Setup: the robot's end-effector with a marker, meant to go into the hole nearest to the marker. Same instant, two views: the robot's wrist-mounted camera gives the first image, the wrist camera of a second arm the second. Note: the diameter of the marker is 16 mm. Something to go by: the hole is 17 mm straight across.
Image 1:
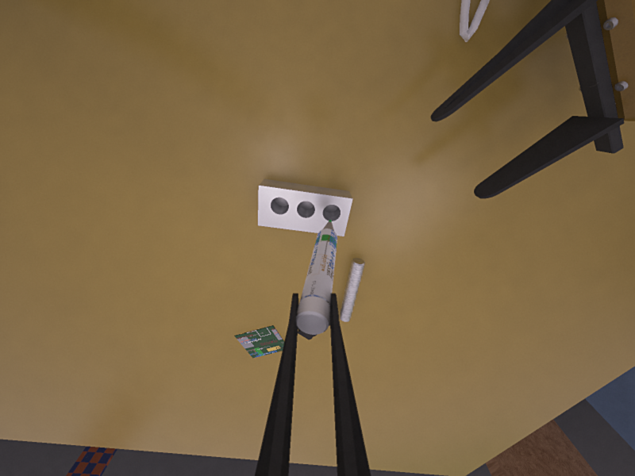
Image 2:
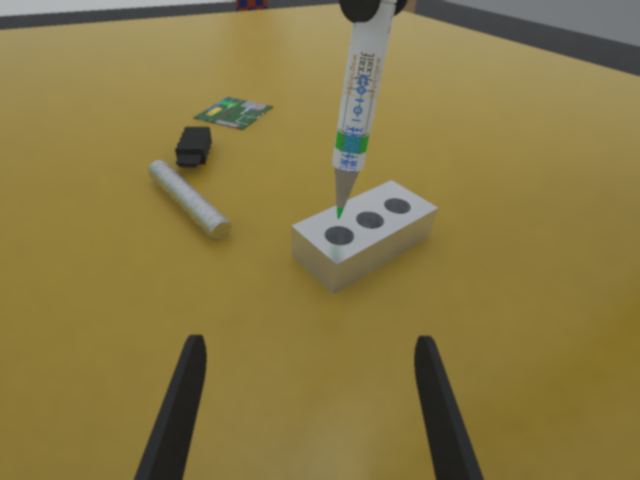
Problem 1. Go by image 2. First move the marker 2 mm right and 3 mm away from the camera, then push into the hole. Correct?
Not yet. That move goes the wrong way. Tilt the marker's rear end 3 deg left and 7 deg toward the camera, pivoting on its leading end. Shift the marker 2 mm right and 3 mm toward the camera. Then slide it straight in.
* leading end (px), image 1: (330, 220)
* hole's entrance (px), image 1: (331, 213)
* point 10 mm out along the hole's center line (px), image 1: (332, 217)
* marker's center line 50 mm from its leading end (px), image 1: (324, 250)
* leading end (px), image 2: (338, 218)
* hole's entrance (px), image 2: (339, 235)
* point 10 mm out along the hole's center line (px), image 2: (340, 221)
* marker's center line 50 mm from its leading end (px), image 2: (353, 128)
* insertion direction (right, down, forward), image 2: [-0.04, 0.76, 0.65]
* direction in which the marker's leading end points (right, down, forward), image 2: [-0.12, 0.82, 0.55]
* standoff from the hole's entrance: 10 mm
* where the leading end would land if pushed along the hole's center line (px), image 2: (337, 231)
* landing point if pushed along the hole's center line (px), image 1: (329, 216)
